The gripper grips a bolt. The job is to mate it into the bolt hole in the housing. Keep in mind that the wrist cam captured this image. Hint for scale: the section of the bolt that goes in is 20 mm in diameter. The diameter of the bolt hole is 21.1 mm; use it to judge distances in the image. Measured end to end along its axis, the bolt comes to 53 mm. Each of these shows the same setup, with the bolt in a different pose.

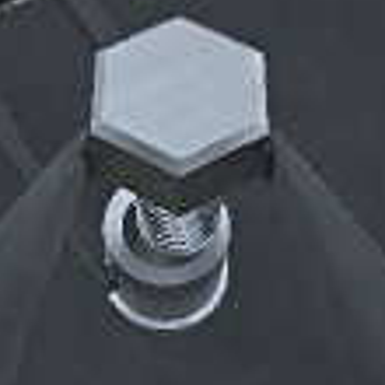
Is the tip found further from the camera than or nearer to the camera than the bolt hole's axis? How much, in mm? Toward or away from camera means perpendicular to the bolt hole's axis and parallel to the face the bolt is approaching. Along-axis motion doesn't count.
1.8 mm further

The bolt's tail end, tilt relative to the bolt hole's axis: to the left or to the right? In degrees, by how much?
1 deg left

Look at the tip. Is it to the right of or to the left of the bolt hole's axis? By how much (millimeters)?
2.7 mm right
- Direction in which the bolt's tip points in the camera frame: [-0.01, 0.45, 0.90]
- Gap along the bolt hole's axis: 0.5 mm

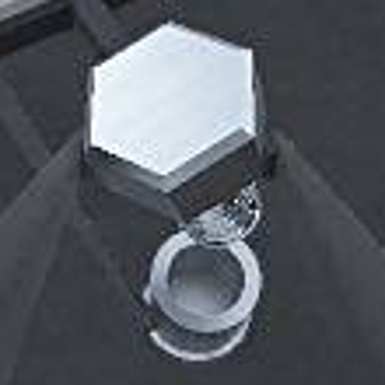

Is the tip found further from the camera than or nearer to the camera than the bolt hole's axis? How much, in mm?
6.3 mm further

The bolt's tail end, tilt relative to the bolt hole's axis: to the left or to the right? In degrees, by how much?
16 deg left
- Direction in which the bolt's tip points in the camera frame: [0.22, 0.37, 0.90]

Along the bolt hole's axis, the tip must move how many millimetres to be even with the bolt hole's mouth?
Hard to tell from this far: roughly 17 to 41 mm. A closer look would settle it.

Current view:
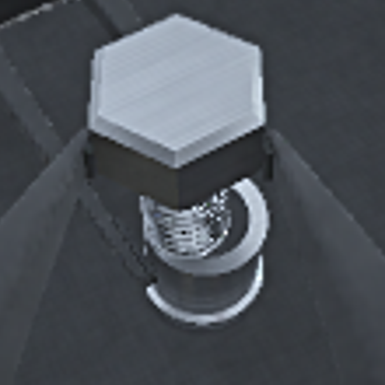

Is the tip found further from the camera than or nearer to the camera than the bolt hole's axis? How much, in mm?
2.1 mm nearer

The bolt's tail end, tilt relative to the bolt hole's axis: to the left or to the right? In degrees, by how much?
3 deg left

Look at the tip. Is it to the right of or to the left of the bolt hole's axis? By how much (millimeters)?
4.3 mm left
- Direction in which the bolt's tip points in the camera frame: [0.04, 0.49, 0.87]
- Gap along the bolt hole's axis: 0.8 mm

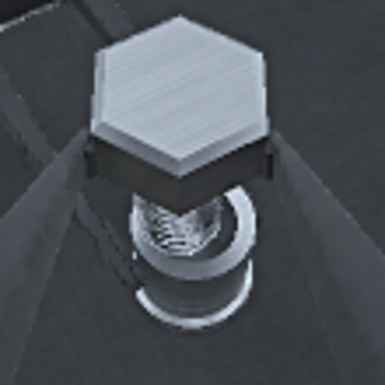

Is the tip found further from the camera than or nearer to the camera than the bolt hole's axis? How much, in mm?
0.2 mm nearer

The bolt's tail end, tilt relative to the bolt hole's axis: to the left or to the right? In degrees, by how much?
0 deg

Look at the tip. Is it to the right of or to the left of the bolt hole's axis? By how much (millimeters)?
3.5 mm left
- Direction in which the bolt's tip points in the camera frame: [-0.01, 0.45, 0.90]
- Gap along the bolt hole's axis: 1.8 mm

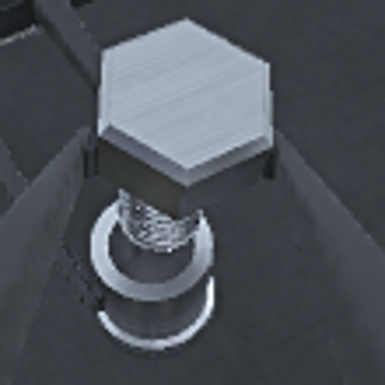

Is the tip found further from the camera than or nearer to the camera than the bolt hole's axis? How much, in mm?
4.1 mm further

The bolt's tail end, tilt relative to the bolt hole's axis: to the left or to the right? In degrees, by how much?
6 deg right

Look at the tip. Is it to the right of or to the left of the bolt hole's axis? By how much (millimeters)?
2.0 mm right
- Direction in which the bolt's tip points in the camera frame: [-0.13, 0.40, 0.91]
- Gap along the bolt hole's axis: 7.6 mm

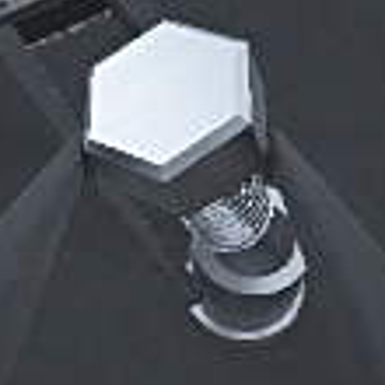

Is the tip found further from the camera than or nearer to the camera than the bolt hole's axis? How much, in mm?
0.9 mm further

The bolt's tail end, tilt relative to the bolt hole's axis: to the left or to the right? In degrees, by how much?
17 deg left

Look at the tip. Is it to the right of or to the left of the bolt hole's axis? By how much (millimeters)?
5.7 mm left
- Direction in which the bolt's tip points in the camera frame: [0.28, 0.42, 0.86]
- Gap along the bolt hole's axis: 8.0 mm

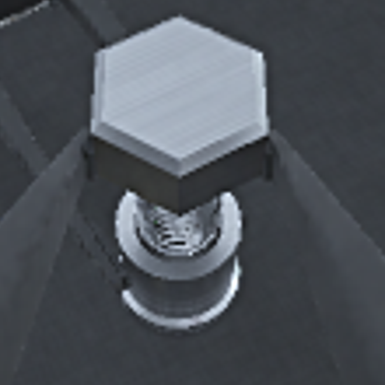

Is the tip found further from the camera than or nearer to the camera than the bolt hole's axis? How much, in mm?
0.0 mm

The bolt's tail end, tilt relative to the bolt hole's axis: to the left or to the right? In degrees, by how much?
0 deg

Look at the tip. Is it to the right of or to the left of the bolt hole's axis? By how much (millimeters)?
0.0 mm
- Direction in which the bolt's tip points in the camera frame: [-0.01, 0.45, 0.90]
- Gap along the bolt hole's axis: 1.8 mm

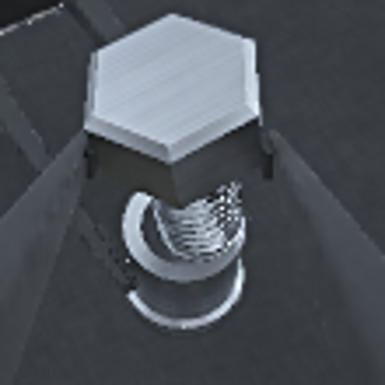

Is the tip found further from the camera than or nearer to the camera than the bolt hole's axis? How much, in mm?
3.4 mm nearer

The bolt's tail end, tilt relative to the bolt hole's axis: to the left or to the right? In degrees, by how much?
8 deg left

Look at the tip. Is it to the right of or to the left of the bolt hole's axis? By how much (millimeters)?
4.3 mm right
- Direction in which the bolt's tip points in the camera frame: [0.13, 0.51, 0.85]
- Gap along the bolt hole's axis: 6.9 mm
